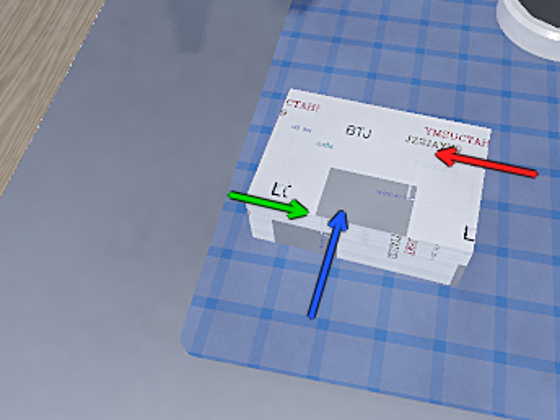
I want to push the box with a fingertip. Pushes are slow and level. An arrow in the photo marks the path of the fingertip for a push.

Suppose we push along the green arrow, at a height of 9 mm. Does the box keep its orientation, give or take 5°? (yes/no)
no
